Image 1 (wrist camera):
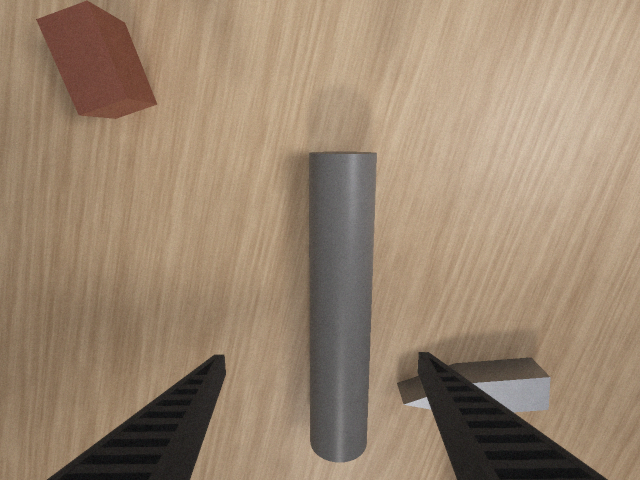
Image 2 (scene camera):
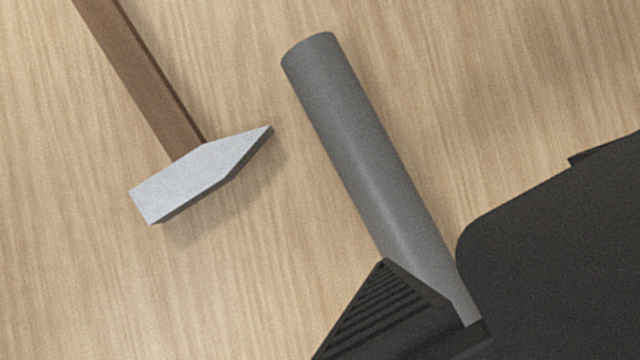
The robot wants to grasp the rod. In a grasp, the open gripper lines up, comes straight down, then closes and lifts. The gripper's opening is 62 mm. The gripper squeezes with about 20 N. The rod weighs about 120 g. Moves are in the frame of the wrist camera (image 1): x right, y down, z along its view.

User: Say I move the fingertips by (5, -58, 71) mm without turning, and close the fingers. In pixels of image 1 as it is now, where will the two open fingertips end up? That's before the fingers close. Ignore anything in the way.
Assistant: (269, 204) and (394, 202)

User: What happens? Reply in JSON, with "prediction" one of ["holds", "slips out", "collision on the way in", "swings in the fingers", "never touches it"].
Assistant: {"prediction": "holds"}
